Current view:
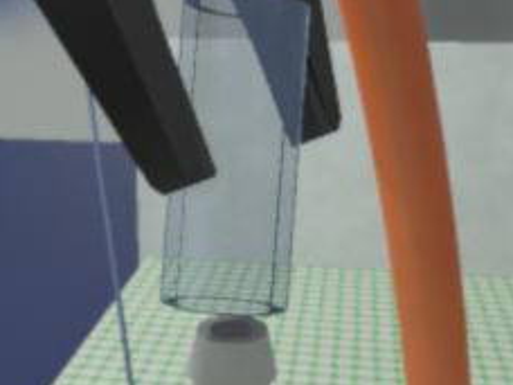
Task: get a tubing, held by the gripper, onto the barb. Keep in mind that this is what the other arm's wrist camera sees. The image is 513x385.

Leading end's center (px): (223, 305)
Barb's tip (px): (232, 328)
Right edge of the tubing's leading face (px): (287, 310)
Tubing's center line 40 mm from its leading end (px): (243, 41)
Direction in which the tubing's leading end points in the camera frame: [-0.08, 1.00, -0.03]
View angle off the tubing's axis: 81.8°
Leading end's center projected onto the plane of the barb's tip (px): (223, 333)
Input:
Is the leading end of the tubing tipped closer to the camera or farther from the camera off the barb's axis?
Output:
Closer
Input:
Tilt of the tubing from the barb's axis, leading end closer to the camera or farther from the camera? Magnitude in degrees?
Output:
Closer, 13.9°
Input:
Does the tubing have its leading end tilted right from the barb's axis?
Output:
No
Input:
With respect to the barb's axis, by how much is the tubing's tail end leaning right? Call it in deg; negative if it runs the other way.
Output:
4.0
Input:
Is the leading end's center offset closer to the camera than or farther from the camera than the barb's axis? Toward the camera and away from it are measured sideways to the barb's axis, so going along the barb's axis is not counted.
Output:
Closer
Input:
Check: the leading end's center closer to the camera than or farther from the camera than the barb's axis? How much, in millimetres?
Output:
Closer, 1.7 mm
